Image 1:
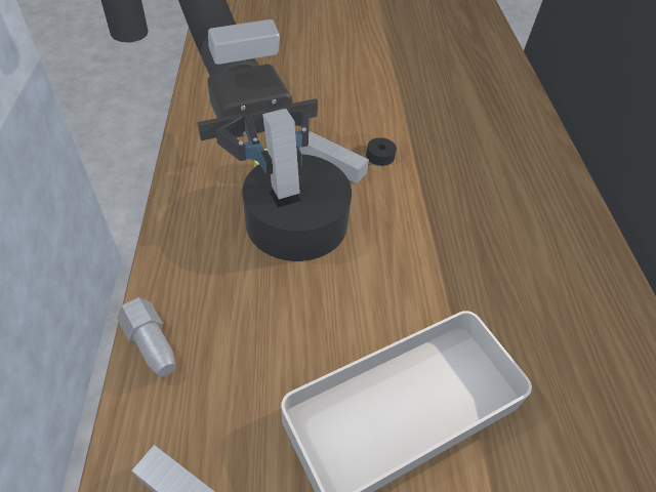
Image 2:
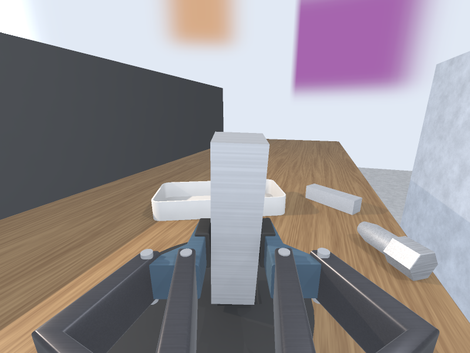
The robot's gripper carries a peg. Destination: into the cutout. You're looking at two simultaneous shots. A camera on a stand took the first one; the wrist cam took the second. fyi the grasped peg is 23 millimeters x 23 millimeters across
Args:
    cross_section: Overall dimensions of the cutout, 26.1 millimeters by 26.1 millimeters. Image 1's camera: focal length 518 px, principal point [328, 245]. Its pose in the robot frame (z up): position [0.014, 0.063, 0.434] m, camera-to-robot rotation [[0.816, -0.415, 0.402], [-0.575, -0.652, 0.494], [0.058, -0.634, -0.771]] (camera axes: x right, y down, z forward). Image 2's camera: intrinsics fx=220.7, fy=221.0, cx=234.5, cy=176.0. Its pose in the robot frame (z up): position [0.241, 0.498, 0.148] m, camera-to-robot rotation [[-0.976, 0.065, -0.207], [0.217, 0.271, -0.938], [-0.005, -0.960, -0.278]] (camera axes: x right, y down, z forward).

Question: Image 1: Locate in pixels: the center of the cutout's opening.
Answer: [284, 195]

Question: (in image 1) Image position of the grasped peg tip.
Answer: [285, 189]

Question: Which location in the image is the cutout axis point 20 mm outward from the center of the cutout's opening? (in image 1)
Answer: [284, 181]

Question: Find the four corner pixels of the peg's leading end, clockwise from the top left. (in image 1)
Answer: [271, 186], [292, 180], [299, 193], [278, 199]

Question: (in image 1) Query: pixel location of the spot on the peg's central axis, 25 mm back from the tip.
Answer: [283, 170]

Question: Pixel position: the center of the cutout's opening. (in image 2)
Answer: [237, 286]

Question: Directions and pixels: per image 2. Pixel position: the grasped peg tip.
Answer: [232, 286]

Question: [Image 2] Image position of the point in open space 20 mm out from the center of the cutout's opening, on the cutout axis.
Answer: [237, 258]

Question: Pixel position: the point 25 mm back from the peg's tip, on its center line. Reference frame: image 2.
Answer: [234, 251]

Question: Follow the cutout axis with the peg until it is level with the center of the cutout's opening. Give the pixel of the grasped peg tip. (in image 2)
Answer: [232, 292]

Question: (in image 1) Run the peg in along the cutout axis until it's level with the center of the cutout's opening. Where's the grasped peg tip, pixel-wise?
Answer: [285, 192]

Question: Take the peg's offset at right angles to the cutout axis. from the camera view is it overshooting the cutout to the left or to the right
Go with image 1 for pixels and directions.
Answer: to the right

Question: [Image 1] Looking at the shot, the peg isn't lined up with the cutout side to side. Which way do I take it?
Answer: Left

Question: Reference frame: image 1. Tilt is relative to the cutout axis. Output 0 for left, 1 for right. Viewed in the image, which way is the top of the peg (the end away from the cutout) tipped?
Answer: 0

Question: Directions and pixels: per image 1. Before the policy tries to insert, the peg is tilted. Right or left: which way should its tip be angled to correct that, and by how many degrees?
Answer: Left, 4.0 degrees

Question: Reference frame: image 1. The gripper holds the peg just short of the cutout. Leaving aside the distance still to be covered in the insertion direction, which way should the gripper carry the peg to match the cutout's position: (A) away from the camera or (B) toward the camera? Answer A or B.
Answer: B

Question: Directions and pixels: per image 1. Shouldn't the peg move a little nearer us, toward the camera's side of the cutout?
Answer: Yes

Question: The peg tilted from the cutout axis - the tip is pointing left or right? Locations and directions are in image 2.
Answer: Left

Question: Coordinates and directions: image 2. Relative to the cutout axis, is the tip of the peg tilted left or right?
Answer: Left

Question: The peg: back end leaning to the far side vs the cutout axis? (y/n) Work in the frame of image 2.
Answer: No

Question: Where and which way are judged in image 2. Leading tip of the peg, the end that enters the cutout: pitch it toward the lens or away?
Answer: Toward the lens
